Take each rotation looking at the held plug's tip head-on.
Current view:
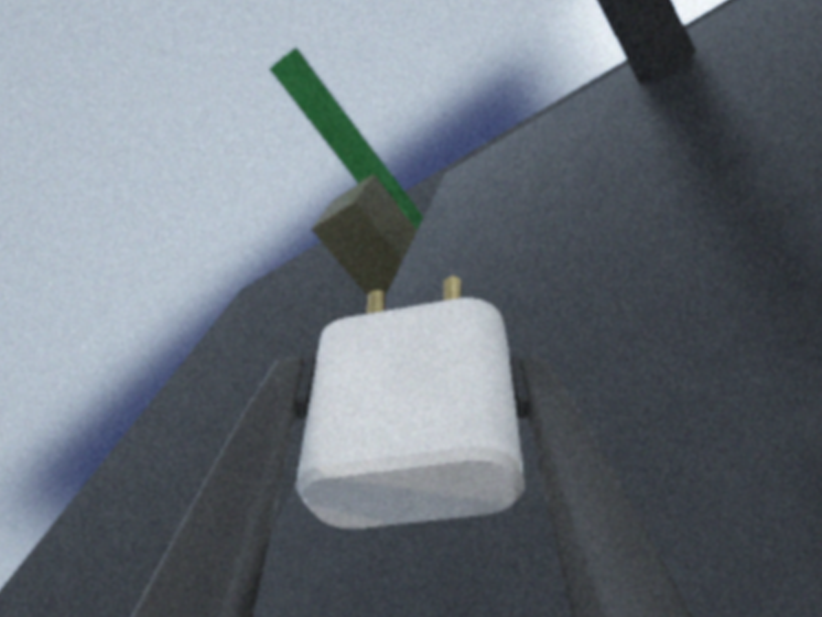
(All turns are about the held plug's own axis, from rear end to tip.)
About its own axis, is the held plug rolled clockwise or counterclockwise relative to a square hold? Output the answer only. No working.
clockwise
